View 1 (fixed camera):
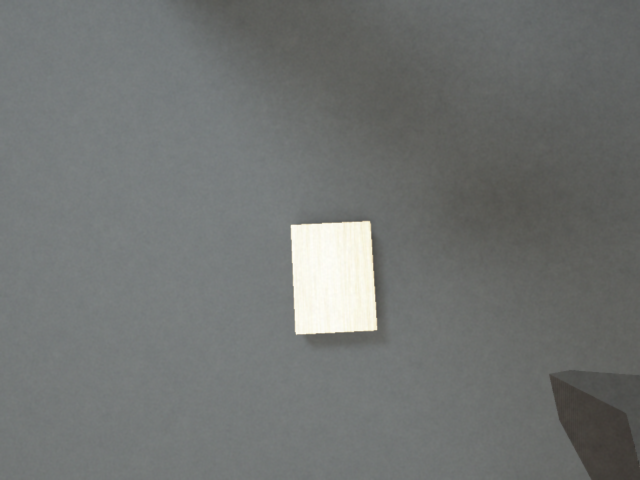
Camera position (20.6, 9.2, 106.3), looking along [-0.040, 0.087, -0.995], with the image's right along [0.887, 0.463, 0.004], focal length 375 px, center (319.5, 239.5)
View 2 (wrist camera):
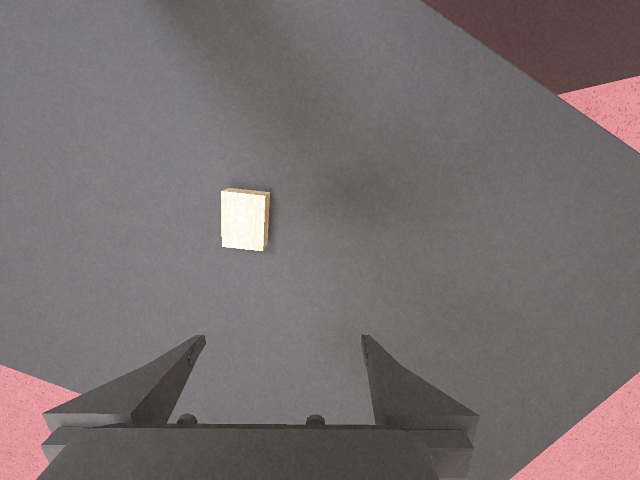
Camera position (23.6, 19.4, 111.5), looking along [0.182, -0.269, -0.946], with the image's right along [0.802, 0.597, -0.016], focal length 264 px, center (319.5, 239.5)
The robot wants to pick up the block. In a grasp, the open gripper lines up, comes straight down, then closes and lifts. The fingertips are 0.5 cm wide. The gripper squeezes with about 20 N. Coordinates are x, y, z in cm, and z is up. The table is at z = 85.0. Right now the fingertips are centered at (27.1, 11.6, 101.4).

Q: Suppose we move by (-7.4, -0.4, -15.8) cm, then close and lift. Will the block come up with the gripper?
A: Yes

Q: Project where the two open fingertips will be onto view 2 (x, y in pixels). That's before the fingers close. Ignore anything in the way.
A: (205, 194) and (278, 194)
